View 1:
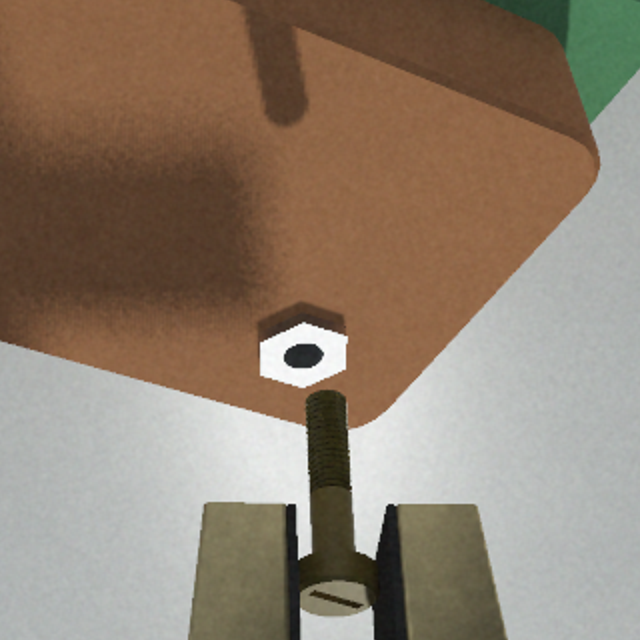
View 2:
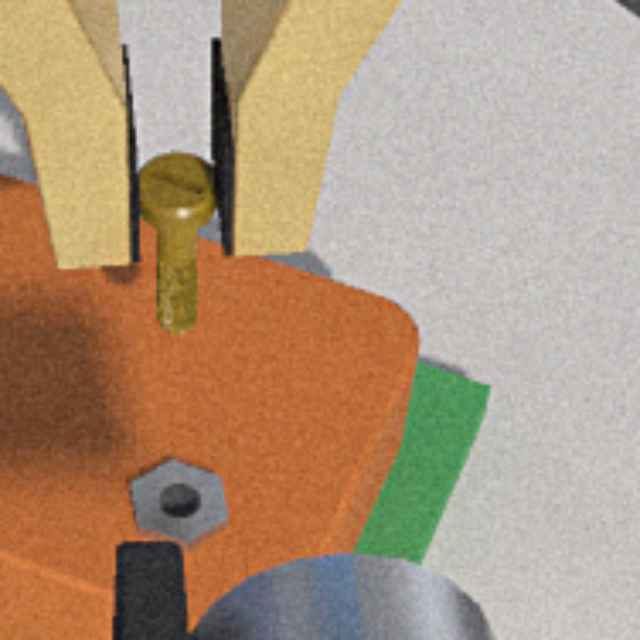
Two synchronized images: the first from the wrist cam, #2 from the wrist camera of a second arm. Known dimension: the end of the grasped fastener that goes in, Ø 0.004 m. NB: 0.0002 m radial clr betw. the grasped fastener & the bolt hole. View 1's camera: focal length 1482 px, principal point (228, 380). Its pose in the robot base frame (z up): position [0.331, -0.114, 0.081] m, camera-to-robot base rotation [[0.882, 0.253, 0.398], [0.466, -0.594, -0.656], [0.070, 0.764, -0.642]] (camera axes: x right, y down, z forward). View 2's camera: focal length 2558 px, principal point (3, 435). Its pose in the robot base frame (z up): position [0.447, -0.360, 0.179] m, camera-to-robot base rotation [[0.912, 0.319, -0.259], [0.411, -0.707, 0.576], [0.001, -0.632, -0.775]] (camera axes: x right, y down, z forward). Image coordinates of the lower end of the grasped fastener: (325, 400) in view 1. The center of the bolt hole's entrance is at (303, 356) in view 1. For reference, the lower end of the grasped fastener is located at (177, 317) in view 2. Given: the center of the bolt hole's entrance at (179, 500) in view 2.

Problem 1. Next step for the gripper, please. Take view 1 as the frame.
Tilt the grasped fastener's rear end 4° to the right and 4° nearer to the camera, pivoting on its tip. Shift the grasped fastener 1.6 mm to the left and 10.7 mm further from the camera. Then slide it straight in.
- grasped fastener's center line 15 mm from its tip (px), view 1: (333, 540)
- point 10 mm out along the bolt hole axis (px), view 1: (313, 430)
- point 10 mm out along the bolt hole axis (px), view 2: (185, 436)
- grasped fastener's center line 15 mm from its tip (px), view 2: (177, 220)
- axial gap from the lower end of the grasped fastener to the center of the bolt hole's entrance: 15.0 mm
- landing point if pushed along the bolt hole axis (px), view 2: (169, 416)
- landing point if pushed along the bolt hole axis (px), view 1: (309, 285)

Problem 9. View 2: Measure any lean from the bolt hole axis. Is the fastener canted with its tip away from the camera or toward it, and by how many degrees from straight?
Tip away from the camera, 5°
